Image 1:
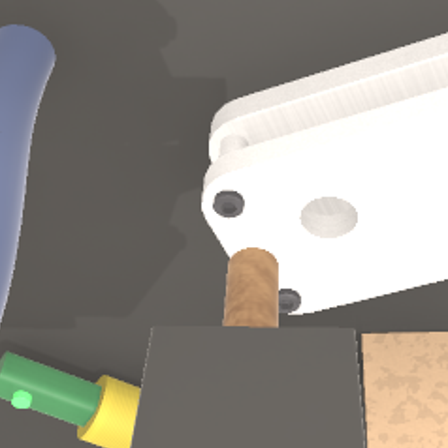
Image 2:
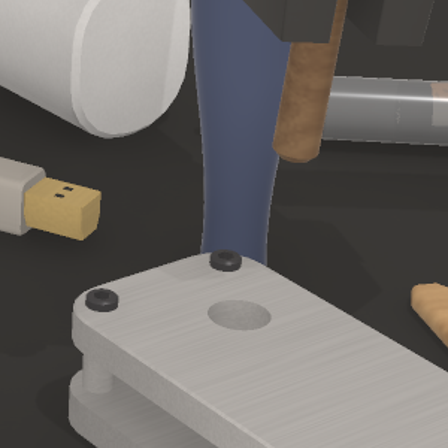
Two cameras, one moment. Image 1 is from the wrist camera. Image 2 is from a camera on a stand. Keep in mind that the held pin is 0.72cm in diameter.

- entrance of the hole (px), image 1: (328, 217)
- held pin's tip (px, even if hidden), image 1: (253, 261)
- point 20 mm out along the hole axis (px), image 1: (331, 312)
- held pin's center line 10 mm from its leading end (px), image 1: (251, 311)
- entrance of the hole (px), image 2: (239, 314)
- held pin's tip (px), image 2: (293, 156)
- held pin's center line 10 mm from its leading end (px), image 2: (305, 97)
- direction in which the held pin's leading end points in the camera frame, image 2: [-0.11, 0.93, 0.36]
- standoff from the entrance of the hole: 20.8 mm
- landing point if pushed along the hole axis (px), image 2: (284, 275)
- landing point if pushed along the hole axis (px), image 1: (259, 165)
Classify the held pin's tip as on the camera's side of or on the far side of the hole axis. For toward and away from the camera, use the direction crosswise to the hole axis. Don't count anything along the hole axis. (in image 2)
far side
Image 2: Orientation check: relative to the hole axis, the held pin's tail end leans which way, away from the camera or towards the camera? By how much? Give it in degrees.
1.3 degrees away
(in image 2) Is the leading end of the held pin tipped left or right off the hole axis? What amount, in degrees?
5.5 degrees left
